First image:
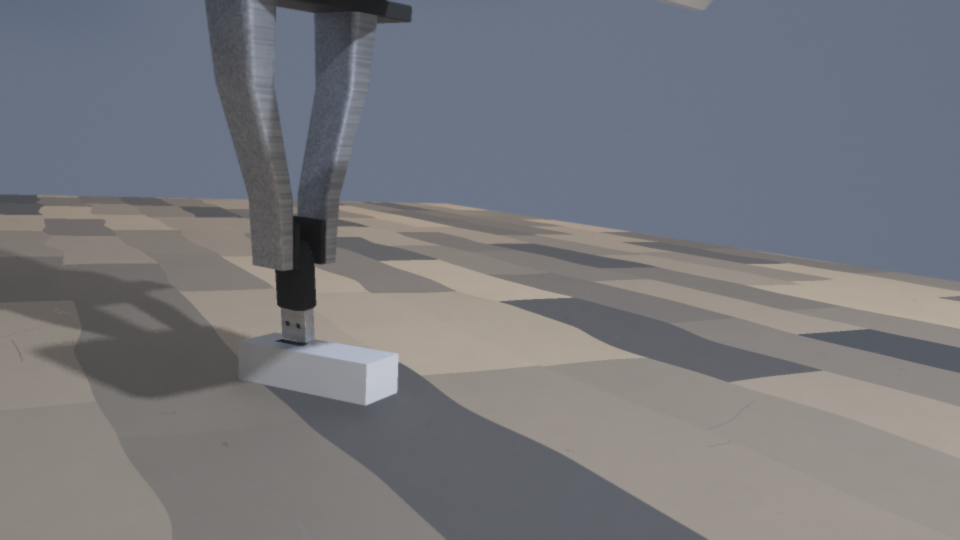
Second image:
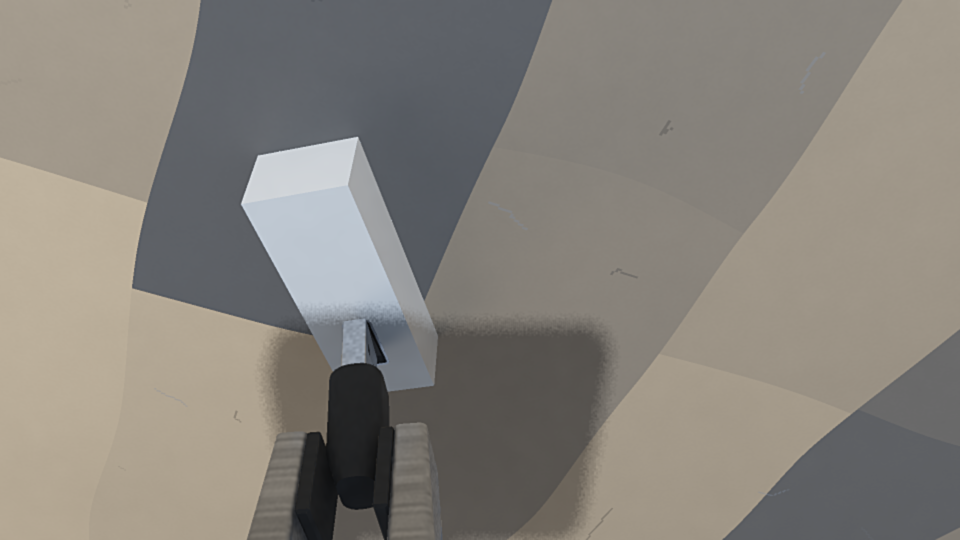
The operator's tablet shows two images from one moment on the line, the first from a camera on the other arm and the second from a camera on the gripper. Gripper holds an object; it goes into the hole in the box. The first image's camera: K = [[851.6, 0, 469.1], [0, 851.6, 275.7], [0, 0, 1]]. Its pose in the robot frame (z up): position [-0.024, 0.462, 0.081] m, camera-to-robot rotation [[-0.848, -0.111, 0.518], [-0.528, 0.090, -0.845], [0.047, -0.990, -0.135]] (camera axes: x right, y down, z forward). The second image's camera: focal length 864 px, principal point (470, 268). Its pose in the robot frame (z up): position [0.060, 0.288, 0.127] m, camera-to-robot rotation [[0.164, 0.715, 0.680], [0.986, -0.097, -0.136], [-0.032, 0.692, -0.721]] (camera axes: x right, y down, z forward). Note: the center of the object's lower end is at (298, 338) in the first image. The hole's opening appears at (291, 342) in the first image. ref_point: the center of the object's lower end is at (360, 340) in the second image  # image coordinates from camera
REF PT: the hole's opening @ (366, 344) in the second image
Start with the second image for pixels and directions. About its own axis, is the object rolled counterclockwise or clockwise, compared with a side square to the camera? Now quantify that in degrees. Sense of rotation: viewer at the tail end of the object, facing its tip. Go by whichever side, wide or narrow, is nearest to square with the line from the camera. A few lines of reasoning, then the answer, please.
Across its tip, its midline runs from (348, 342) to (371, 338)
Square to the camera, that would run from (348, 340) to (371, 340)
So it's rolled about 12° counterclockwise
Answer: 12 degrees counterclockwise
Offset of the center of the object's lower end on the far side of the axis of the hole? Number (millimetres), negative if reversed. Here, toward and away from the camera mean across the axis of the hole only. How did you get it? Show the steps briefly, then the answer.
The second image: tip at (360, 340), hole at (366, 344)
The first image: tip at (298, 338), hole at (291, 342)
Let g be the gap along the axis, d the offset away from the second image's camera, and s the offset to the right in the second image
s ≈ -1.2 mm
In the second image it looks -0.5 mm out along the axis: 0.76 g + 0.65 d = -0.5
In the first image it looks 1.4 mm out along the axis: 0.98 g + 0.19 d - 0.1 s = 1.4
Solving: g = 1.9 mm, d = -3.0 mm
Answer: -3.0
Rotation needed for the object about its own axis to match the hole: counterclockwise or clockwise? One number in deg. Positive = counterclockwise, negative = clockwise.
7
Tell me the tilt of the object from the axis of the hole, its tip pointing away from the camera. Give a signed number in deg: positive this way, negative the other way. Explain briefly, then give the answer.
Tip at (360, 340)
30 mm back along its center line: (358, 468)
If it were straight, that would be at (338, 473)
The difference has a component of 6.4 px towards the camera
At about 3.25 px/mm, that's 6.4 / 3.25 = 2.0 mm
Its tail end leans asin(2.0 / 30) = 4° that way, so its tip points away from the camera
Answer: 4
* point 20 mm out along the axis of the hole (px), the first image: (292, 286)
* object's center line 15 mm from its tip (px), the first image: (296, 297)
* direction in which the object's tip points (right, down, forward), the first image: [0.00, 0.97, 0.25]
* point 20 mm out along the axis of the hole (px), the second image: (353, 426)
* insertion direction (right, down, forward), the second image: [0.03, -0.69, 0.72]
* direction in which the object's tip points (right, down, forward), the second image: [-0.09, -0.66, 0.75]
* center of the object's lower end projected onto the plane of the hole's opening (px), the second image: (361, 333)
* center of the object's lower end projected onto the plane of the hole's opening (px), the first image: (298, 343)
